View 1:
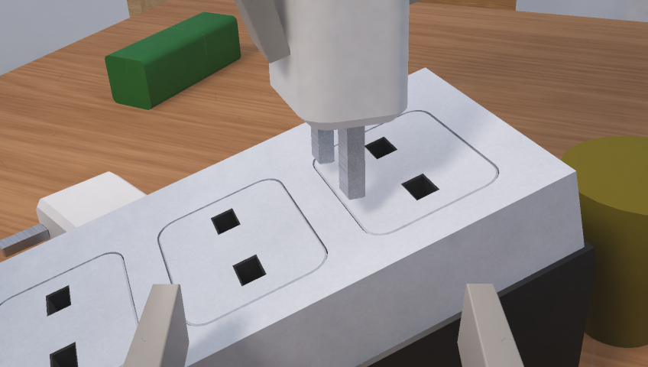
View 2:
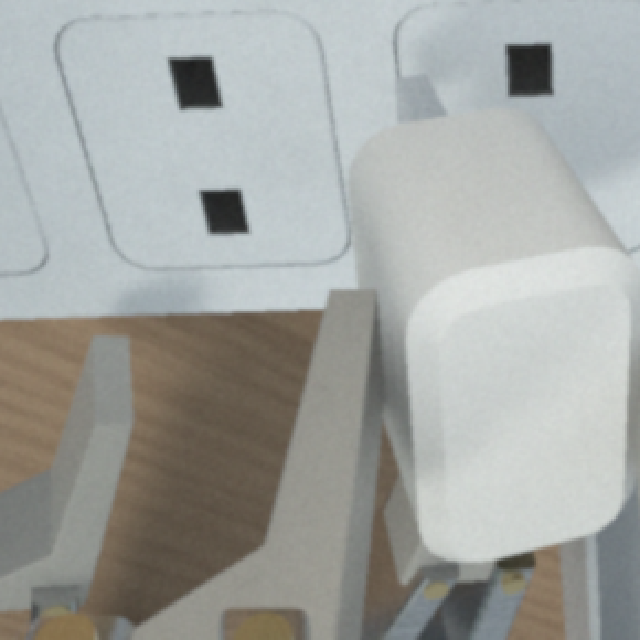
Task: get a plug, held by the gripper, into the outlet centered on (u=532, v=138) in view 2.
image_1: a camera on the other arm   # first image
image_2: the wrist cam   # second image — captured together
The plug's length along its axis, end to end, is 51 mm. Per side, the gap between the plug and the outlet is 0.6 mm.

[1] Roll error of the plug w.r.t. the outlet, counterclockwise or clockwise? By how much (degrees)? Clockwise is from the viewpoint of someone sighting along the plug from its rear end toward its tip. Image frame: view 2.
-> Clockwise, 3 deg
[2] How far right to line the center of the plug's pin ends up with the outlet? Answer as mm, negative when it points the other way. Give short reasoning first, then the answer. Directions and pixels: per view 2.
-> Tip at [414, 169], outlet at [532, 138]
Gap along the axis ≈ 5.5 mm
Pushed straight in, it lands at [417, 144]
Its miss has a component of 115.2 px left
Scale that way ≈ 7.37 px/mm
Offset = 115.2 / 7.37 = 15.6 mm
=> 15.6
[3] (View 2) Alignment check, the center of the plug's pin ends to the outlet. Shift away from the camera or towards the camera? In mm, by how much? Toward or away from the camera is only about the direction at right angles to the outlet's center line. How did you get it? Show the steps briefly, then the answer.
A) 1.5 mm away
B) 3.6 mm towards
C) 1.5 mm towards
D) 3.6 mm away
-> View 2: tip at [414, 169], outlet at [532, 138]
View 1: tip at [336, 176], outlet at [399, 166]
Let g be the gap along the axis, d the offset away from view 2's camera, and s the offset to the right in view 2
s ≈ -15.6 mm
In view 2 it looks 3.6 mm out along the axis: 0.6 g + 0.8 d + 0.06 s = 3.6
In view 1 it looks 1.7 mm out along the axis: 0.83 g - 0.55 d + 0.13 s = 1.7
Solving: g = 5.5 mm, d = 1.5 mm
=> C
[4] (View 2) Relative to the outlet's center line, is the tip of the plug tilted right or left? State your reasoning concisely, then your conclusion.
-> Tip at [414, 169]
50 mm back along its center line: [533, 421]
If it were straight, that would be at [385, 476]
The difference has a component of 145.7 px right
At about 10.04 px/mm, that's 145.7 / 10.04 = 14.5 mm
Its rear end leans asin(14.5 / 50) = 17° that way, so its tip points left
=> Left
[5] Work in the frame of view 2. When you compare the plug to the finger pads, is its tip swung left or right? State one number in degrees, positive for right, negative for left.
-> -17
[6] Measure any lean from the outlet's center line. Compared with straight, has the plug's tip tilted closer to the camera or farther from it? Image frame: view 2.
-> Farther from the camera.
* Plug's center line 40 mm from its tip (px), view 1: [332, 5]
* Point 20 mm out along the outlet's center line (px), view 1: [380, 97]
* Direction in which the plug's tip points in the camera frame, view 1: [0.03, 0.91, 0.40]
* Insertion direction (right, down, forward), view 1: [0.28, 0.79, 0.55]
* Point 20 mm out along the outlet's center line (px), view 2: [535, 235]
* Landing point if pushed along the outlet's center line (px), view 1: [342, 193]
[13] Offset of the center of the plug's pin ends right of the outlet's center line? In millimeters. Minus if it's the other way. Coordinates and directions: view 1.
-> -15.1
